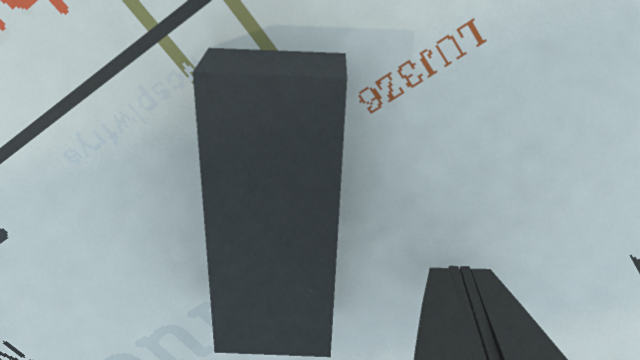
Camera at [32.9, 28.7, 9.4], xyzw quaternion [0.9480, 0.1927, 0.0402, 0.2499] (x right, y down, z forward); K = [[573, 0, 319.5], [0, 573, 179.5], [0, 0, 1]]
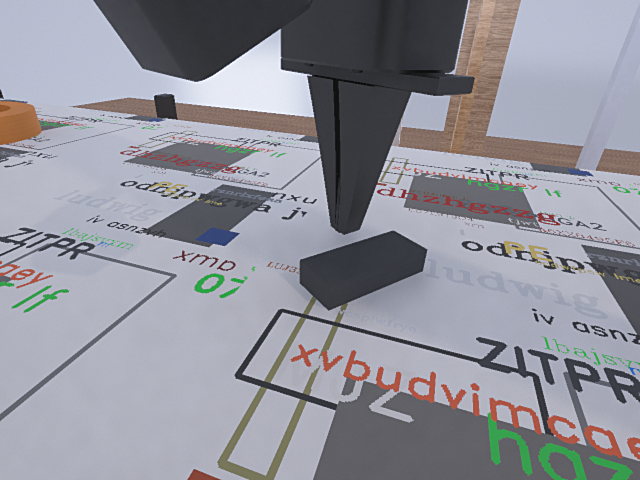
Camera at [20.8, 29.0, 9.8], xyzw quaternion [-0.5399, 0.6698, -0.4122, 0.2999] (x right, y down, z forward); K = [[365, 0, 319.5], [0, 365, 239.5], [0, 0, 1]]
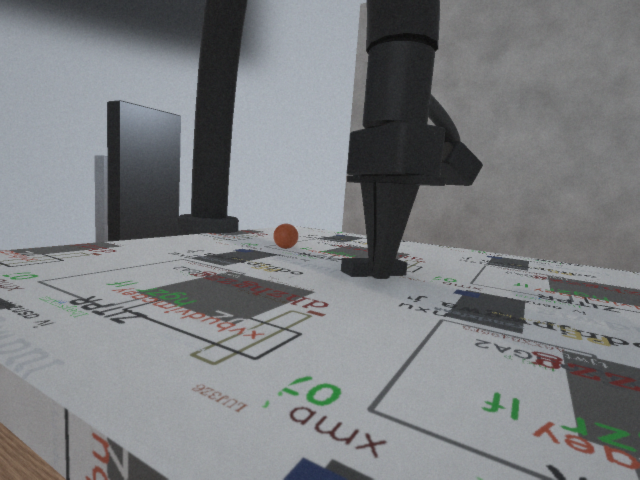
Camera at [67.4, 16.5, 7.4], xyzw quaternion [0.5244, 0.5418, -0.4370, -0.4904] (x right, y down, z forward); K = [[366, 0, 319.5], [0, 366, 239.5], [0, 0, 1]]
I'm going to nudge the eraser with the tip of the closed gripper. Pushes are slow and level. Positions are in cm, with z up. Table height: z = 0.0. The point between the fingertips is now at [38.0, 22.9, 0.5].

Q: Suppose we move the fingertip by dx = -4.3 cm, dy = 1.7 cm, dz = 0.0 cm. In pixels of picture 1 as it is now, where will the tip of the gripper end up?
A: [280, 136]

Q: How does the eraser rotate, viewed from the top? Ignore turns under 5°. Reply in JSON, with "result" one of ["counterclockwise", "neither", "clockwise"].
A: {"result": "counterclockwise"}

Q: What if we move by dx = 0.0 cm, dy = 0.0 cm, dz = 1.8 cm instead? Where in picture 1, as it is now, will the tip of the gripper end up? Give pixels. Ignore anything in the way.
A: [474, 355]
